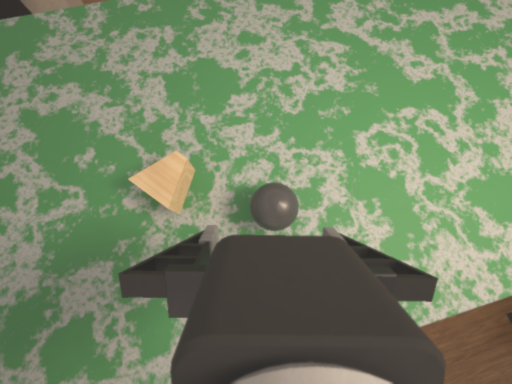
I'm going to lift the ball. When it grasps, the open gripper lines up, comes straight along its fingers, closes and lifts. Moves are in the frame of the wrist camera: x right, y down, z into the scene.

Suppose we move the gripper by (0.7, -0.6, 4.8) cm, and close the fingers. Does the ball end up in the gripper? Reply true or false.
false

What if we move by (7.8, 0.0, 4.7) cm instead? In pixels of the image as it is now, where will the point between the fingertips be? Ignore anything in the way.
(352, 224)

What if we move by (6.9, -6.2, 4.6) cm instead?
(342, 157)

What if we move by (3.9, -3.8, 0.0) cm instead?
(326, 180)

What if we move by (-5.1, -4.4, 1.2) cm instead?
(202, 173)
